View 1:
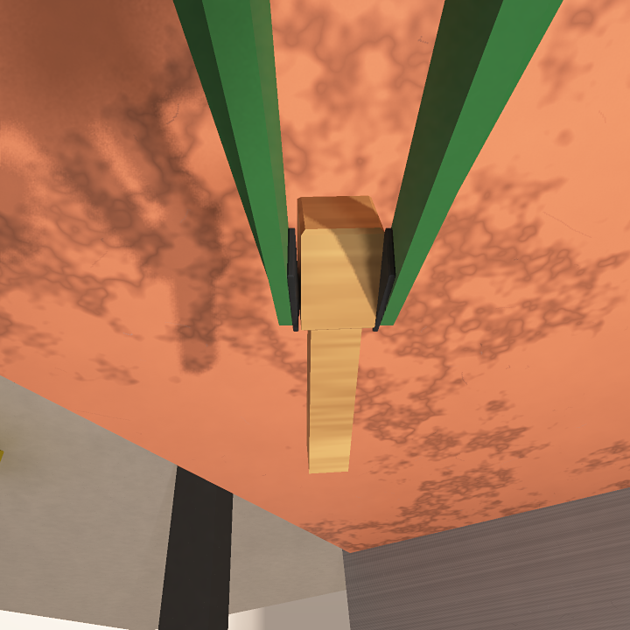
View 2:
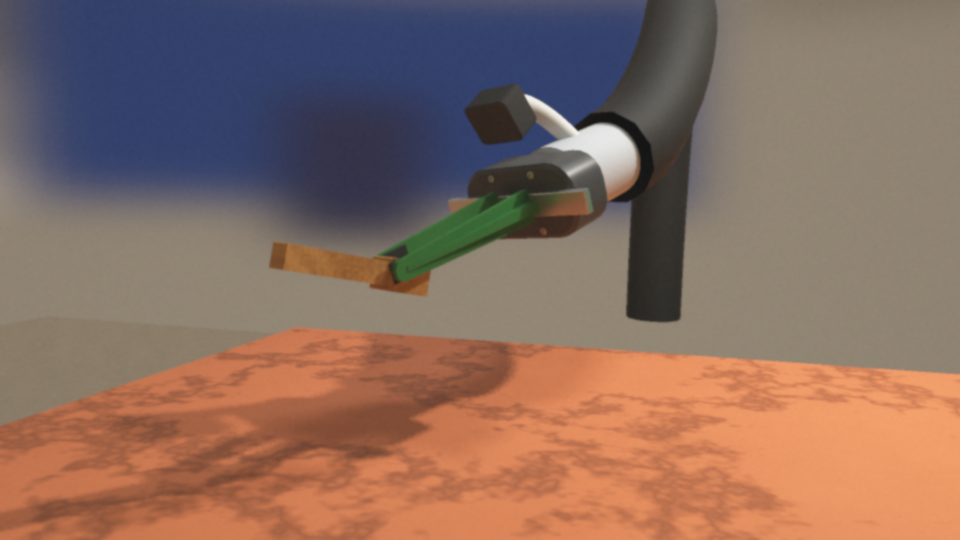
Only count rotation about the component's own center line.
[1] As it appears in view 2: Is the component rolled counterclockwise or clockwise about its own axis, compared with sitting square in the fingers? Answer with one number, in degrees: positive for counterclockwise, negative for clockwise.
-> -4
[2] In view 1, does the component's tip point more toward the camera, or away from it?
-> Away
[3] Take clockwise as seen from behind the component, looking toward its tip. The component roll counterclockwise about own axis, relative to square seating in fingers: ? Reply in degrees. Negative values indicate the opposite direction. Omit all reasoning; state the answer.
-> +4
